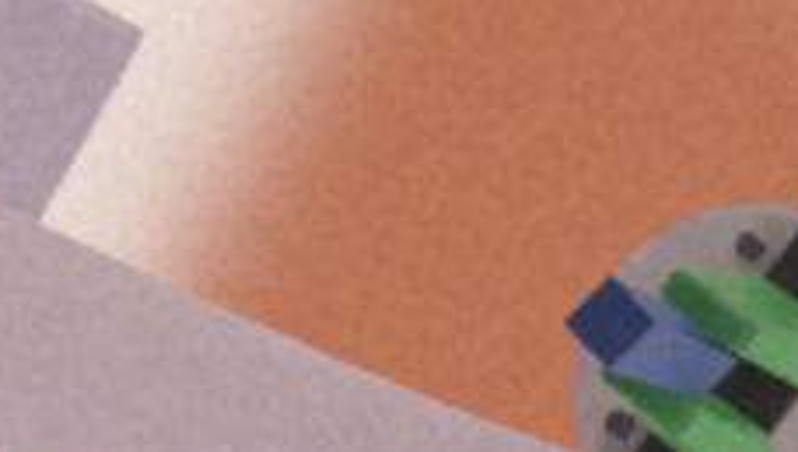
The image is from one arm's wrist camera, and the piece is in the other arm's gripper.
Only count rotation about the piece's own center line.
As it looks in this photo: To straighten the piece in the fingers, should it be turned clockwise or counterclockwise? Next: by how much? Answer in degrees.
counterclockwise, 9°
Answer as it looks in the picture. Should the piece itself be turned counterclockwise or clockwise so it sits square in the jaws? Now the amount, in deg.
counterclockwise, 9°
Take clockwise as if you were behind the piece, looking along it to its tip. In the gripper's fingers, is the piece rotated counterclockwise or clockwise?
counterclockwise
